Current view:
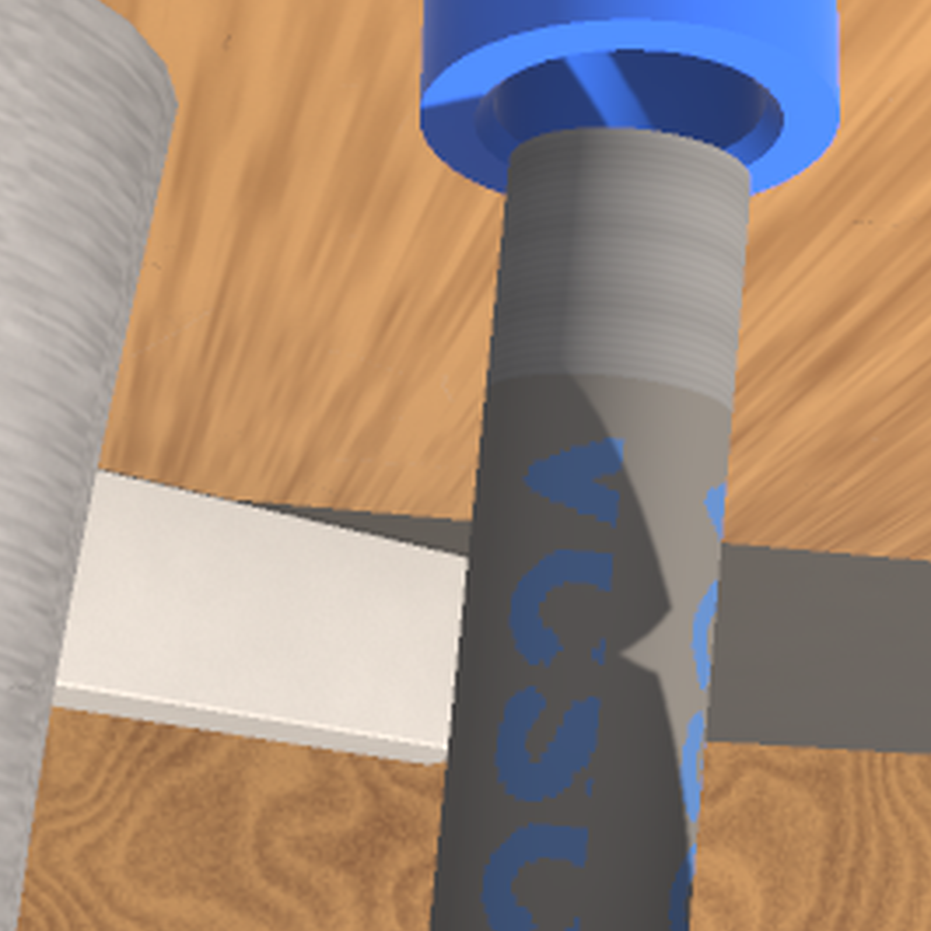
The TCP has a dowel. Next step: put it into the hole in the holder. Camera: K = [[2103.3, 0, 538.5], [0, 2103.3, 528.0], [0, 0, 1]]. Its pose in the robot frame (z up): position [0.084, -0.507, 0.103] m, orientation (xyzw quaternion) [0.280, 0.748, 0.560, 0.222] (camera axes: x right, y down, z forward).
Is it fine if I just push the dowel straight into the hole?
No. Tilt the dowel's rear end 5° right and 6° to the near side, pivoting on its tip. Then slide it straight in.
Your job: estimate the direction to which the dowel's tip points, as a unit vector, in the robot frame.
[-0.13, -0.02, -0.99]
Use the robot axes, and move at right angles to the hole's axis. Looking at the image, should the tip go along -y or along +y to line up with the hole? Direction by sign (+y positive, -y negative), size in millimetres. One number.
-0.3
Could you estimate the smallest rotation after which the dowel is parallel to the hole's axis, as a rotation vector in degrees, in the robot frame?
[1, -7, 0]
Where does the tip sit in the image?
(629, 172)
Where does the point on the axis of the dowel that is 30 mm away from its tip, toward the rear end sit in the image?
(565, 860)
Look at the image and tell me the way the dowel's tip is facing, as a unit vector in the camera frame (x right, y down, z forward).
[0.10, -0.98, 0.18]
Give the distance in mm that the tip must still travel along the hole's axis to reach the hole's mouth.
2.1 mm
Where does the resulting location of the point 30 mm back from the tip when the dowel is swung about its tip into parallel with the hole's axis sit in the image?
(625, 858)
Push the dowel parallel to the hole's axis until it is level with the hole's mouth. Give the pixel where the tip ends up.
(630, 129)
